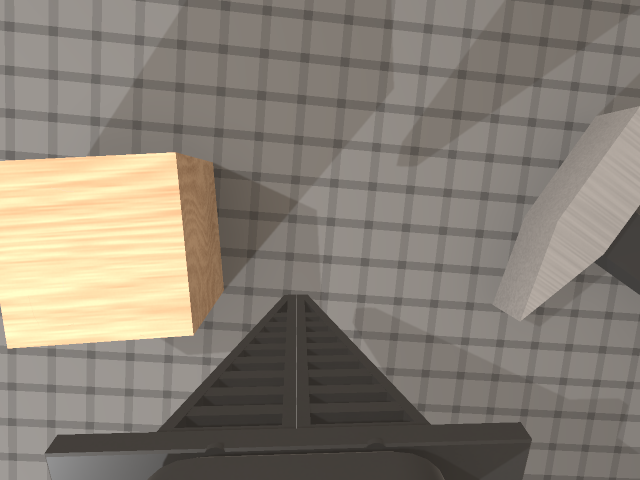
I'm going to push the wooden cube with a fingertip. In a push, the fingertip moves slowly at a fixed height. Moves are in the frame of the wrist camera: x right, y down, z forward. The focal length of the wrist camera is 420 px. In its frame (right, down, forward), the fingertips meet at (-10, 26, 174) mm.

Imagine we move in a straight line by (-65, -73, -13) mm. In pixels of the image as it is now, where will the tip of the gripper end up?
(122, 116)

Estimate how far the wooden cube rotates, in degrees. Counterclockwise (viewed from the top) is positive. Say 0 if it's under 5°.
33

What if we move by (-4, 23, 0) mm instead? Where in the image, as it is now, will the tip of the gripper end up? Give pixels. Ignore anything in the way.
(285, 358)

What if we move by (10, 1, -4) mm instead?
(321, 308)

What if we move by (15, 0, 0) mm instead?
(332, 303)

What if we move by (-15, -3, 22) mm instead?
(267, 290)

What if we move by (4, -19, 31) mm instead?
(308, 254)

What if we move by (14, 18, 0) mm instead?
(329, 348)

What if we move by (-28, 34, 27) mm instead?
(240, 366)

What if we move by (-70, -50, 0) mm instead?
(127, 182)
